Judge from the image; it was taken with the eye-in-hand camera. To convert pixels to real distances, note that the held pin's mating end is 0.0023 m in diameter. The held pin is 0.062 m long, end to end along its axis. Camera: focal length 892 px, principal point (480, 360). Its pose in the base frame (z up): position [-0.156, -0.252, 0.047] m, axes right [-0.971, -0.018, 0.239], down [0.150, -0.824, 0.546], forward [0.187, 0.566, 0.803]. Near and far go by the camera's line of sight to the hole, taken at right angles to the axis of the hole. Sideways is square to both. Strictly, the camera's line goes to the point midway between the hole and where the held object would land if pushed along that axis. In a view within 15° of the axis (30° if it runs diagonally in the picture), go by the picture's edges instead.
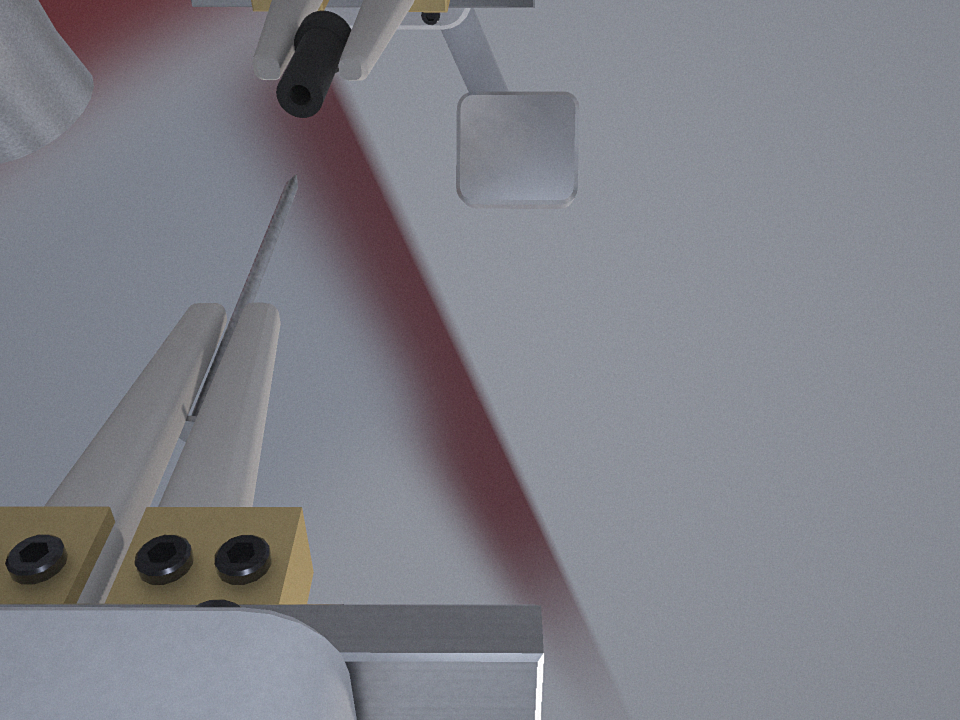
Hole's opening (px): (299, 96)
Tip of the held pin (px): (295, 175)
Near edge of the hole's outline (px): (303, 87)
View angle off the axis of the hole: 28°
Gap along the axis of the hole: 10 mm
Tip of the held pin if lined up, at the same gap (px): (287, 121)
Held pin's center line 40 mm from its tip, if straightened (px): (242, 306)
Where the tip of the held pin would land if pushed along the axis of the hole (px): (306, 149)
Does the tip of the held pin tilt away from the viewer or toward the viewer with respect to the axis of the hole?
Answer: Toward
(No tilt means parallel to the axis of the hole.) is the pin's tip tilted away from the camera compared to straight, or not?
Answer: no
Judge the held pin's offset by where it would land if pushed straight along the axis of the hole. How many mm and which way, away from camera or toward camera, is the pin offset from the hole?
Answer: 10 mm away from the camera.
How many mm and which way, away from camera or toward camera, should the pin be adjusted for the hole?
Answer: 10 mm toward the camera.
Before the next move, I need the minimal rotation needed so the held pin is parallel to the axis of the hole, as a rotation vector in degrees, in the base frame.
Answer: [4, 1, -3]
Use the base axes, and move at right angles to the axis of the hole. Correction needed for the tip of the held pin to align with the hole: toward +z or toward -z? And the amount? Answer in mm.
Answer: -z, 10 mm
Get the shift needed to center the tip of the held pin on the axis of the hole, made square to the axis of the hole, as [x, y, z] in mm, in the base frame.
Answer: [-2.6, 2.8, -10.1]
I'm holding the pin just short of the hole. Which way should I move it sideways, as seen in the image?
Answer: Left.
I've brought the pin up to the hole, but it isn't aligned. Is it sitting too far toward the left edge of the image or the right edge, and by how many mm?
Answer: The right edge, 5 mm
